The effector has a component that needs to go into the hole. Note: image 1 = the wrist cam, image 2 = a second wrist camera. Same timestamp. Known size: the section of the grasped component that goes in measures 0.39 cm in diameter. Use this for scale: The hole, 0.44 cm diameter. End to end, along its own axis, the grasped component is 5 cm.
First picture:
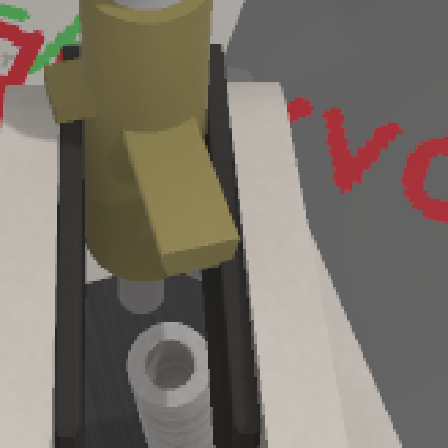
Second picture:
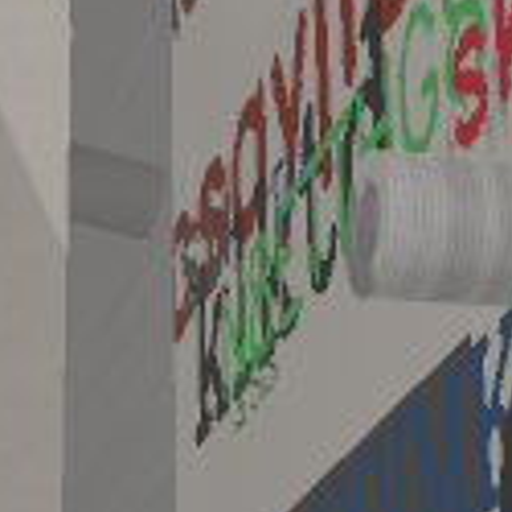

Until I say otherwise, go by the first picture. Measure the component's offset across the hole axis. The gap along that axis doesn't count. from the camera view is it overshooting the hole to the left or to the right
to the left
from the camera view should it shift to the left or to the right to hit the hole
to the right
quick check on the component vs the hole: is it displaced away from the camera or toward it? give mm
away from the camera, 2 mm
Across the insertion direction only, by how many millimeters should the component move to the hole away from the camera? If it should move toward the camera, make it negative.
-2 mm
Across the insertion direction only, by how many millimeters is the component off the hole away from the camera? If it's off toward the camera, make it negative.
+2 mm
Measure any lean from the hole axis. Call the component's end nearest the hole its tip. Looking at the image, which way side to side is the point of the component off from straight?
Left
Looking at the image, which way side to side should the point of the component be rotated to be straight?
Right
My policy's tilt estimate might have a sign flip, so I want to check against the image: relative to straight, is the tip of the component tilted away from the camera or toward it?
The tip is tilted toward the camera.
